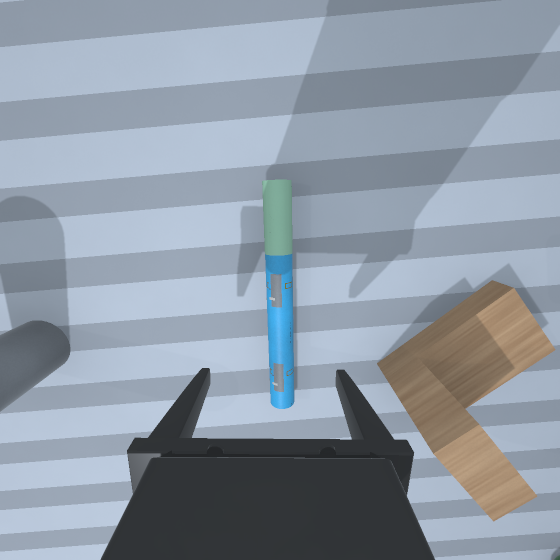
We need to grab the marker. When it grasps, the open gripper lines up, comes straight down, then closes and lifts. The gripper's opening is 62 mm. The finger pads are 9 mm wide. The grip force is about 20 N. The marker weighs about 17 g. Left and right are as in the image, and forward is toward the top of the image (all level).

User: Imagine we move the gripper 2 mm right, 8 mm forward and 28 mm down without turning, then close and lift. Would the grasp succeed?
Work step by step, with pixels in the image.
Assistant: Open fingertips: (223, 336) and (330, 337)
Their height above the table: 21 mm
Way in: clear.
Between the pads: nothing. They close 5 mm short of it.
Answer: No

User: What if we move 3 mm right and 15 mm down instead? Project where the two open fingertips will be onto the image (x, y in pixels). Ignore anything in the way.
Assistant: (222, 359) and (335, 360)

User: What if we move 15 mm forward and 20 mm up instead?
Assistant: (197, 370) and (346, 372)

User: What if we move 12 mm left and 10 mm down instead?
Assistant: (191, 364) and (309, 366)

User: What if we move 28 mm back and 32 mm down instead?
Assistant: (224, 385) and (323, 386)

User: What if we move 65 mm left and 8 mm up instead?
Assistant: (67, 385) and (201, 387)

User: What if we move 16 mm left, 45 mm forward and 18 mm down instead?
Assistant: (182, 279) and (303, 281)

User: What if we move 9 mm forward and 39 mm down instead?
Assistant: (223, 326) and (324, 327)
